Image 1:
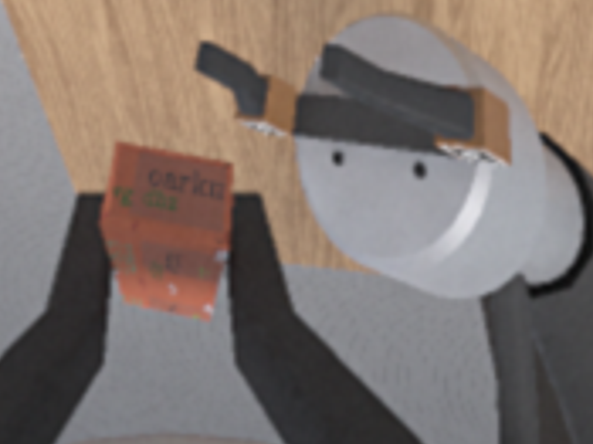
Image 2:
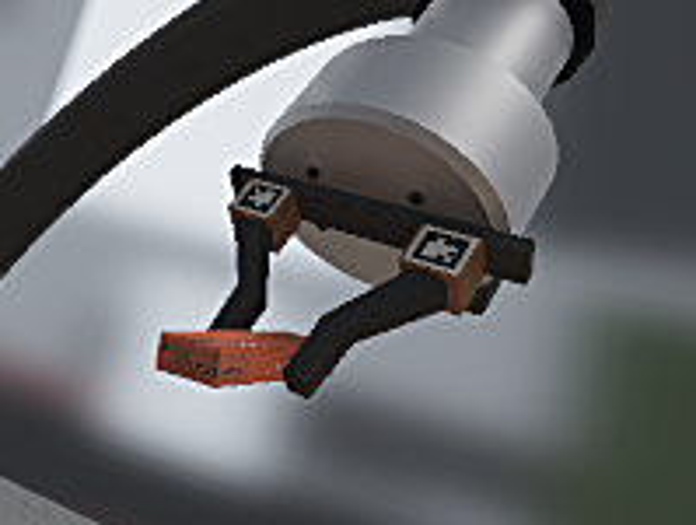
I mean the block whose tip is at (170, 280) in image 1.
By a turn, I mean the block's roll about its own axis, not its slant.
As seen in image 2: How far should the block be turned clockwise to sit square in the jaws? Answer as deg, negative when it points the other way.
9
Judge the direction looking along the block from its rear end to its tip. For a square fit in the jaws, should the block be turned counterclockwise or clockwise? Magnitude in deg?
9 degrees counterclockwise
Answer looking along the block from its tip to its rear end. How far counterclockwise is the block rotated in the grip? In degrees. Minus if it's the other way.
9
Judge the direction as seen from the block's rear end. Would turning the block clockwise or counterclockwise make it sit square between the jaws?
counterclockwise
